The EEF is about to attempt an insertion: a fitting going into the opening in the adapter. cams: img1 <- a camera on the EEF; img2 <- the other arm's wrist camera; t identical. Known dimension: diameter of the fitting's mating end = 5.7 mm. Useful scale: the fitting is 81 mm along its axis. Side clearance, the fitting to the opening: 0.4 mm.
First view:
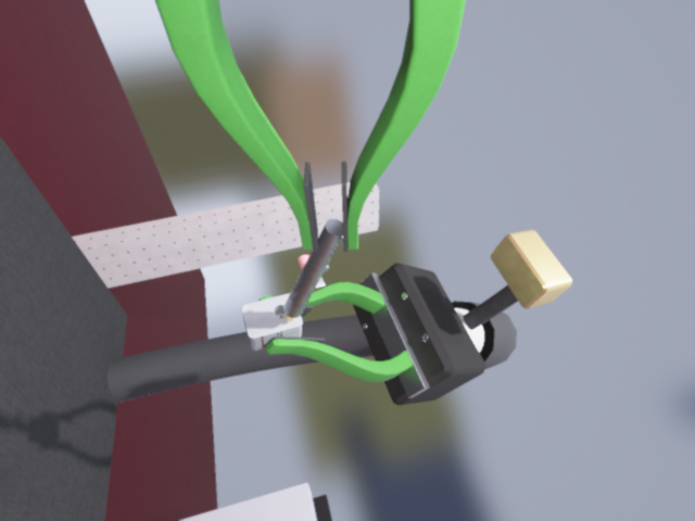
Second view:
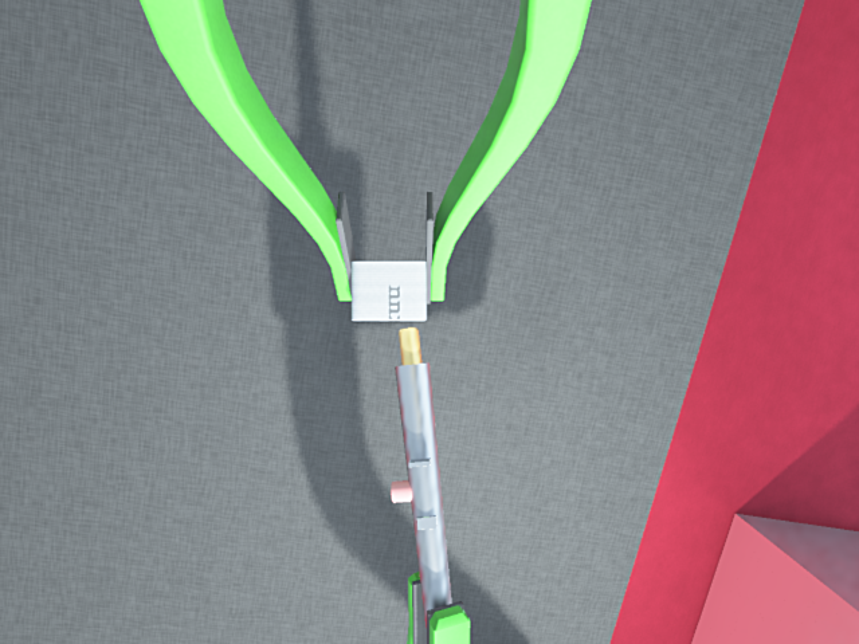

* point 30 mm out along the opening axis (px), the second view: (385, 419)

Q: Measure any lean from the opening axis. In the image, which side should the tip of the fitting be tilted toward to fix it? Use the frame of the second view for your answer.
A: Right
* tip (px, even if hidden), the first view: (288, 317)
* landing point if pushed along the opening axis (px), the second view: (408, 319)
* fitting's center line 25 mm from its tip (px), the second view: (417, 417)
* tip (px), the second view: (408, 329)
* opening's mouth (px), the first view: (279, 309)

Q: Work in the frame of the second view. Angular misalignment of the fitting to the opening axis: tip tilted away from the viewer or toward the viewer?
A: away
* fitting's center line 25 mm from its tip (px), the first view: (300, 295)
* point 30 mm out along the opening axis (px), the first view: (278, 279)
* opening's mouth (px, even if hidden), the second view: (384, 318)

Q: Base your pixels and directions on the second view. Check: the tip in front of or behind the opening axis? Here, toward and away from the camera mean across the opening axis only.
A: in front

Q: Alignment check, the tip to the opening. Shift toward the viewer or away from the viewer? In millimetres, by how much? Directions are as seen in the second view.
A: 3 mm away
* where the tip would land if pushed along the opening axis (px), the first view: (288, 319)
